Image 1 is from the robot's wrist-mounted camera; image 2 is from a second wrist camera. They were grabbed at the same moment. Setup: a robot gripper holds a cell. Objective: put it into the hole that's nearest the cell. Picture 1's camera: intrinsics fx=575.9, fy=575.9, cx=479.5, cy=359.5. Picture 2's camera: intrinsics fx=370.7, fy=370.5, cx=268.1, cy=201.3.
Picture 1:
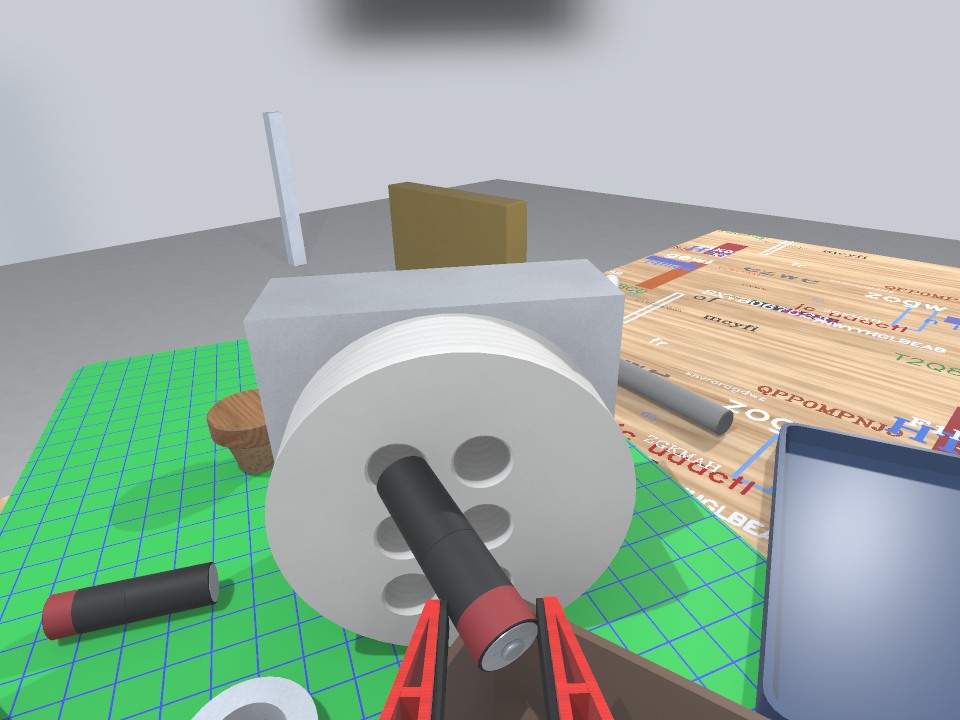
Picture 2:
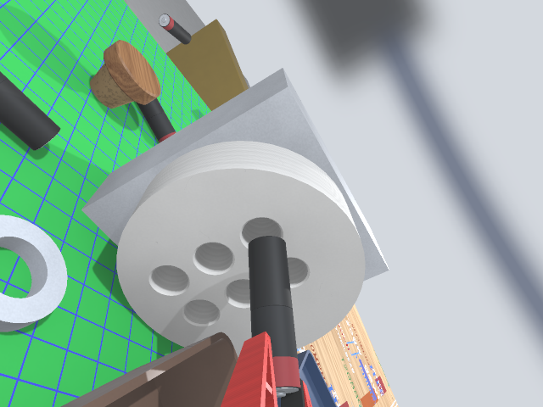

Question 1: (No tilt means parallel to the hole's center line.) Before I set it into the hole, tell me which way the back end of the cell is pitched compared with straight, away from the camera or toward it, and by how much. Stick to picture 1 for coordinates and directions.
Away from the camera by 9°
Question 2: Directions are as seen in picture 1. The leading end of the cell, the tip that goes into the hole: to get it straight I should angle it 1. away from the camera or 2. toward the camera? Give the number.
1
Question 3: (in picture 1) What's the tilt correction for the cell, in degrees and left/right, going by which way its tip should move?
24° right
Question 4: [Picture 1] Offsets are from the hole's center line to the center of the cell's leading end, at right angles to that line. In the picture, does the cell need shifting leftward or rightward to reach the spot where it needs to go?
It needs shifting leftward.
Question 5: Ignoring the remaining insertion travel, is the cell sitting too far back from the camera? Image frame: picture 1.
No.
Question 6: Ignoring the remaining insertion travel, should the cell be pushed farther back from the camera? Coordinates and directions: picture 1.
Yes.
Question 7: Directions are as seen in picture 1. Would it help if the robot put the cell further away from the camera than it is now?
Yes
